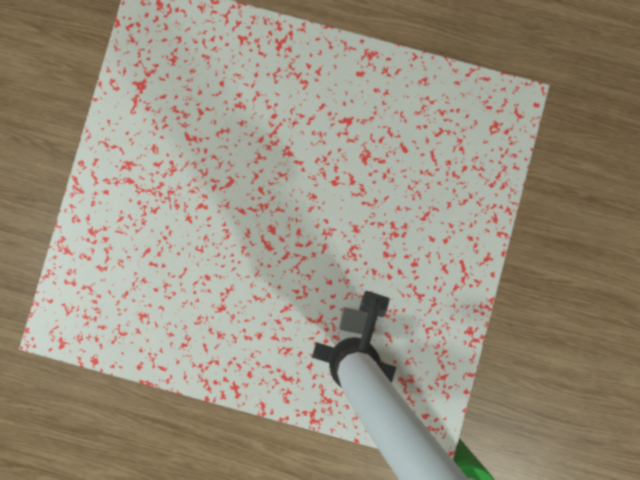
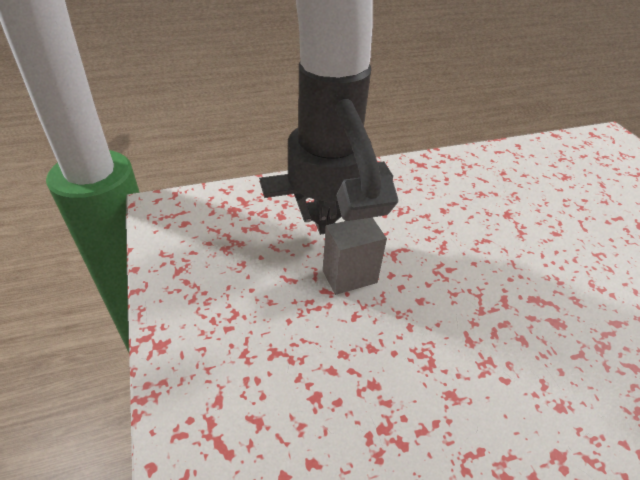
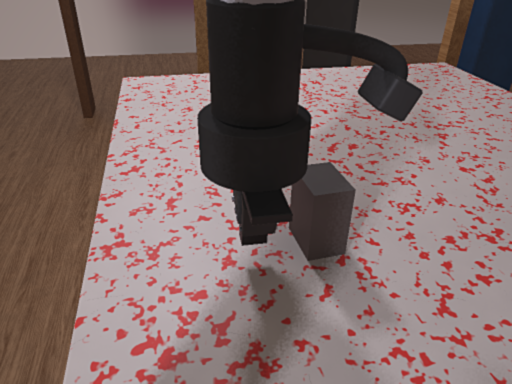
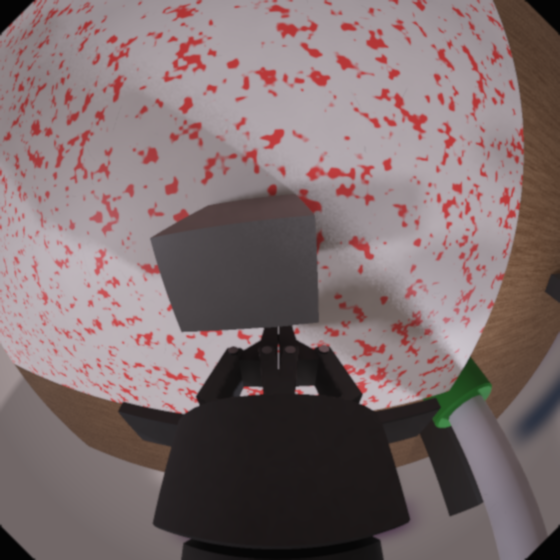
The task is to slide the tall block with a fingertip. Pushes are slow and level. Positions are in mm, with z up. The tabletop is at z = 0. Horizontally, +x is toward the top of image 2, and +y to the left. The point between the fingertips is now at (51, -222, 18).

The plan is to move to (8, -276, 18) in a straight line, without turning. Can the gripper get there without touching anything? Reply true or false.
false
